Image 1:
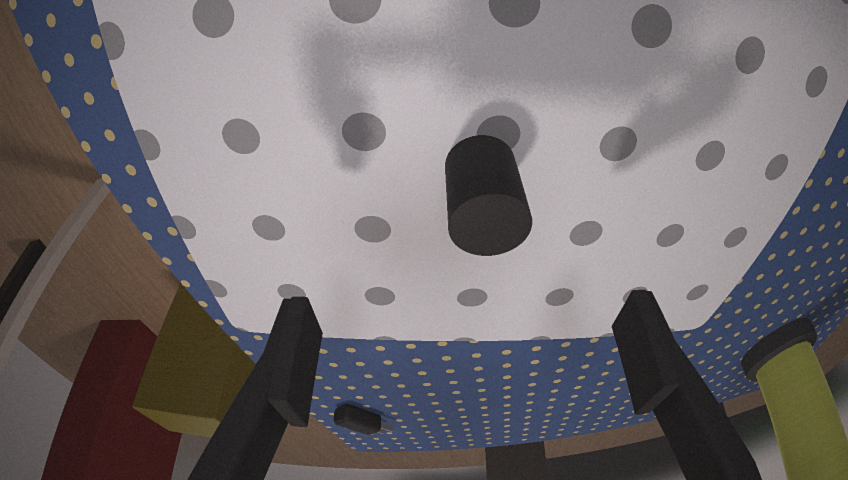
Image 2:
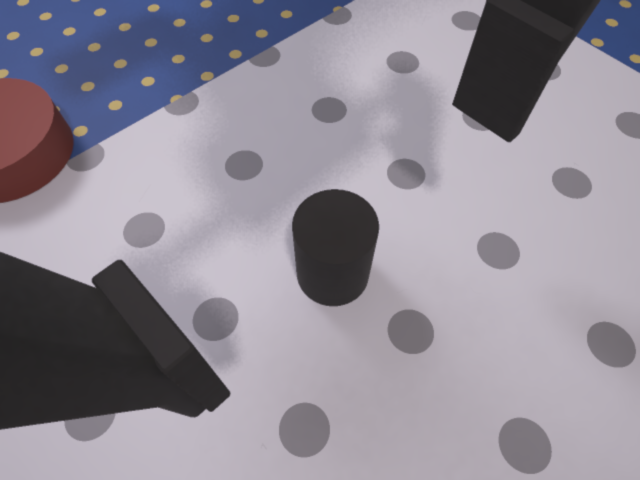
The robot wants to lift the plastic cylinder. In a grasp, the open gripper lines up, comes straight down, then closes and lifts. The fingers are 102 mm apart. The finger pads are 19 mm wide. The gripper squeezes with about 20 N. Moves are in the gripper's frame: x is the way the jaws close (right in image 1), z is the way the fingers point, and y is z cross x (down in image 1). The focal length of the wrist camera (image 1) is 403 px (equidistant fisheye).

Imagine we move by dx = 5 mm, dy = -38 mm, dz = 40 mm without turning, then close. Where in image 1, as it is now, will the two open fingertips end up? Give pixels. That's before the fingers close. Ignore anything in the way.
[329, 147] and [628, 148]

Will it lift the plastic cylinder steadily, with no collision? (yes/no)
no

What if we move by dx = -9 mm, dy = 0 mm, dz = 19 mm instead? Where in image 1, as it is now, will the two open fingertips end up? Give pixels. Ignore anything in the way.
[302, 270] and [583, 267]
